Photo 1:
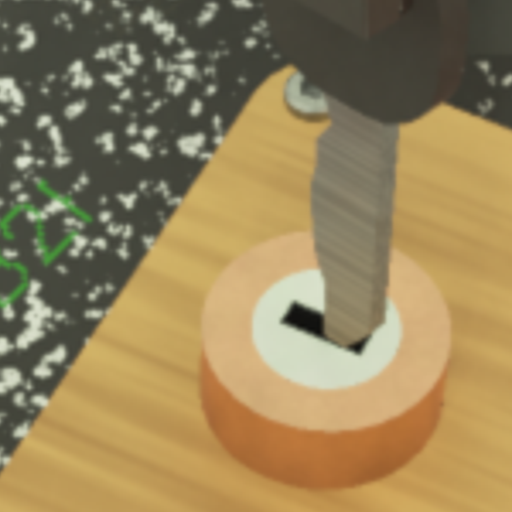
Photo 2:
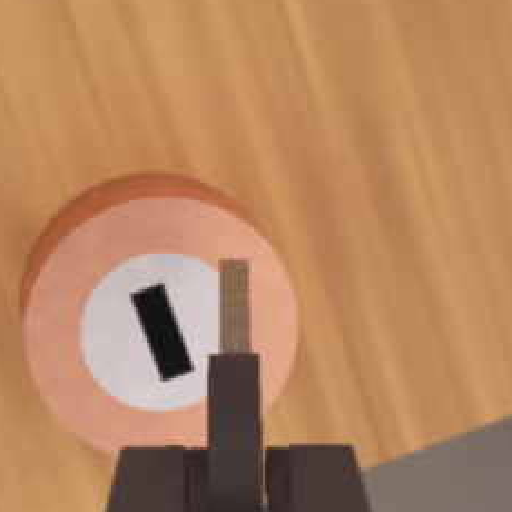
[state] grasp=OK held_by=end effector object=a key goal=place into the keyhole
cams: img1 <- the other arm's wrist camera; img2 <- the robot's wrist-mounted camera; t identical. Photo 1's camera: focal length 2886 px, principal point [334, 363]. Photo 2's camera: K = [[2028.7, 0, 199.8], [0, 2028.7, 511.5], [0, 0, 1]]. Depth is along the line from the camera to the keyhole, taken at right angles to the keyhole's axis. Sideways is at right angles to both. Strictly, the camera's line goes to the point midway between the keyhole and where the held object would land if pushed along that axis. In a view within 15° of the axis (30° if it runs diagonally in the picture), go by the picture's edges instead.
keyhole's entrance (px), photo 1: [326, 328]
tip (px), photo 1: [343, 335]
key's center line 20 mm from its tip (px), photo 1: [353, 149]
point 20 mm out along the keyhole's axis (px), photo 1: [337, 183]
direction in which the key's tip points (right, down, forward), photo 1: [-0.04, 0.74, 0.68]
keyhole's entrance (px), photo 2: [162, 332]
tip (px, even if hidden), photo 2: [235, 288]
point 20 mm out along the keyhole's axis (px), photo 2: [192, 410]
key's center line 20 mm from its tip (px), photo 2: [236, 406]
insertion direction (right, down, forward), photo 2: [-0.12, -0.36, 0.92]
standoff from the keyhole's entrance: 9.0 mm
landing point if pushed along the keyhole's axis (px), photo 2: [219, 259]
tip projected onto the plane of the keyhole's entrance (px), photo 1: [337, 397]
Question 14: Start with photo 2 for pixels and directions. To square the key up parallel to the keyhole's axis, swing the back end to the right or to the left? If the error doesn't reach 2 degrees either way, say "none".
right
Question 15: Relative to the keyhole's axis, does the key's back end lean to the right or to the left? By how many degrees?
10 degrees left
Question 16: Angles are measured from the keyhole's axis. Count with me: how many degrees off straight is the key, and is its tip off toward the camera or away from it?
5 degrees, toward the camera.
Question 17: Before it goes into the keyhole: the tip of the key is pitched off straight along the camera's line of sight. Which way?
Toward the lens
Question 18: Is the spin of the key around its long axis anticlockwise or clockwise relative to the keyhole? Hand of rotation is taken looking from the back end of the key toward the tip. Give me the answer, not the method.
clockwise
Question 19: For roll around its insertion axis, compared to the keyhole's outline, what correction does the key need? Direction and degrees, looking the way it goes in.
Counterclockwise 17°
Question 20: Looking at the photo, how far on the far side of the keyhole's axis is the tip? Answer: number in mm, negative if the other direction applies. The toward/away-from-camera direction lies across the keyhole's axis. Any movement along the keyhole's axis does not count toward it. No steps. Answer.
-3.6
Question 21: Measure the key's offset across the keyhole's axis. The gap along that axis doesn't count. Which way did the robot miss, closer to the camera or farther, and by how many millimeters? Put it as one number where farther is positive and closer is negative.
-3.6 mm
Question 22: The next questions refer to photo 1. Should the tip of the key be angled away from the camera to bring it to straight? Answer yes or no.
yes
